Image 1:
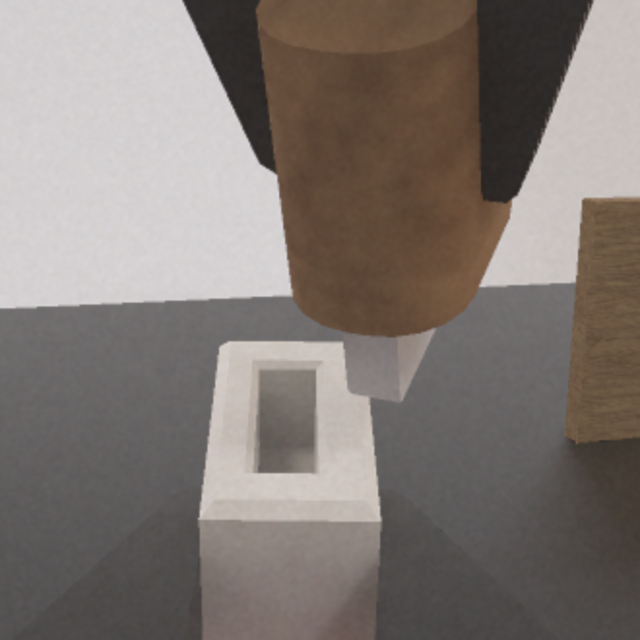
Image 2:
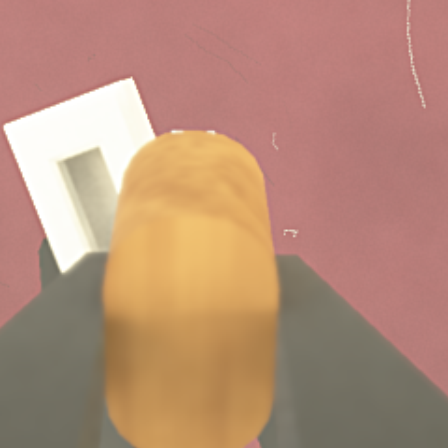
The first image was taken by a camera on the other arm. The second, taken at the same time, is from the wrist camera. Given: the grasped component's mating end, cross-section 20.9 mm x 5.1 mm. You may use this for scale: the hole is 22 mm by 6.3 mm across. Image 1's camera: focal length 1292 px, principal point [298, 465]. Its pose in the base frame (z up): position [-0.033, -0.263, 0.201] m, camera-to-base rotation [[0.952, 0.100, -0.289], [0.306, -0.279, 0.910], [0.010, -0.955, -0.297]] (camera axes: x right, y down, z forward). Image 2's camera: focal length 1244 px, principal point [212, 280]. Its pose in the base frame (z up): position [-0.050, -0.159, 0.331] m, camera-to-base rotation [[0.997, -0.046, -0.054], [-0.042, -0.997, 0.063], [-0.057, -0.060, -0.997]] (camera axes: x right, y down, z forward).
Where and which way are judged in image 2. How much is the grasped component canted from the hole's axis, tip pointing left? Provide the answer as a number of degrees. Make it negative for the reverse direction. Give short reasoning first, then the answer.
Tip at [192, 208]
30 mm back along its center line: [190, 314]
If it were straight, that would be at [196, 241]
The difference has a component of 6.1 px left
At about 9.77 px/mm, that's 6.1 / 9.77 = 0.6 mm
Its back end leans asin(0.6 / 30) = 1° that way, so its tip points right
Answer: -1
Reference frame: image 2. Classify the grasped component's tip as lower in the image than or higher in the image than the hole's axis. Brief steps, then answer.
Tip at [192, 208], hole at [107, 231]
Gap along the axis ≈ 9.2 mm
Pushed straight in, it lands at [191, 200]
Its miss has a component of 30.8 px toward the top of the picture
Scale that way ≈ 7.5 px/mm
Offset = 30.8 / 7.5 = 4.1 mm
Answer: Higher
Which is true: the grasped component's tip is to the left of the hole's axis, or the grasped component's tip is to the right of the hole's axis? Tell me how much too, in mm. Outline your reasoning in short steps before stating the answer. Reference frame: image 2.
Tip at [192, 208], hole at [107, 231]
Gap along the axis ≈ 9.2 mm
Pushed straight in, it lands at [191, 200]
Its miss has a component of 83.7 px right
Scale that way ≈ 7.55 px/mm
Offset = 83.7 / 7.55 = 11.1 mm
Answer: 11.1 mm right
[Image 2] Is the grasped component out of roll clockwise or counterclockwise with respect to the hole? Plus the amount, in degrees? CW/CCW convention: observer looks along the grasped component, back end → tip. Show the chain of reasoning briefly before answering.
Across its tip, its midline runs from [172, 208] to [211, 208]
Matched to the hole, that would run from [174, 214] to [210, 202]
So it's rolled about 21° clockwise
Answer: 21 degrees clockwise
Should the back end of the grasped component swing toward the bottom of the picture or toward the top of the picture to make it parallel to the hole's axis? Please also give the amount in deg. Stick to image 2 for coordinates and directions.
15 degrees up
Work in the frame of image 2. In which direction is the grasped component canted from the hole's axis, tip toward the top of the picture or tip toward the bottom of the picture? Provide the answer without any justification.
Up
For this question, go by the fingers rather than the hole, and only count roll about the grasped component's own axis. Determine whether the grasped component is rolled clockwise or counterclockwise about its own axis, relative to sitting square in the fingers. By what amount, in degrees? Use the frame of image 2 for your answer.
0 degrees
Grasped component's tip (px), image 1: [408, 332]
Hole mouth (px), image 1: [287, 412]
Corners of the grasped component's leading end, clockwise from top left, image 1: [414, 269], [460, 276], [401, 402], [351, 393]
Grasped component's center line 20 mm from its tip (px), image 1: [399, 154]
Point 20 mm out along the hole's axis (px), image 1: [288, 225]
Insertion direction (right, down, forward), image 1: [-0.01, 0.85, 0.52]
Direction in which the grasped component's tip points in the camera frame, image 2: [-0.01, -0.42, 0.91]
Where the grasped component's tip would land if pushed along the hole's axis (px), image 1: [403, 414]
